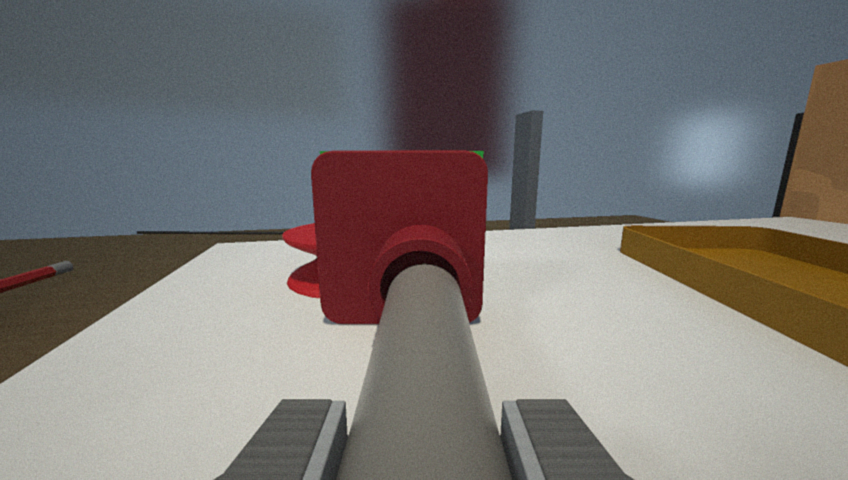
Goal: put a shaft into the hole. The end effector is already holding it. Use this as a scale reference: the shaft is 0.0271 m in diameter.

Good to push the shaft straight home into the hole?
Yes. It's lined up and straight, so slide it straight in.
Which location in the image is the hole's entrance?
x=420, y=289
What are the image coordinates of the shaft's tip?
x=424, y=298
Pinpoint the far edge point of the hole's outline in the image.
x=419, y=326
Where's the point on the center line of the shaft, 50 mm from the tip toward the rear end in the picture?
x=424, y=383
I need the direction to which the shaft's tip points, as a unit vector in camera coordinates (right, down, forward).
[0.00, -0.22, 0.97]
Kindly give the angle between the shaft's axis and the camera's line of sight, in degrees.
22.7°
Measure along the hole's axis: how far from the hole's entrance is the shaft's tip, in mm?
9 mm
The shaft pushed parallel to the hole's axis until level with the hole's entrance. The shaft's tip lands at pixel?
x=424, y=289
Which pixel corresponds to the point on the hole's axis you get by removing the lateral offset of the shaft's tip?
x=420, y=298
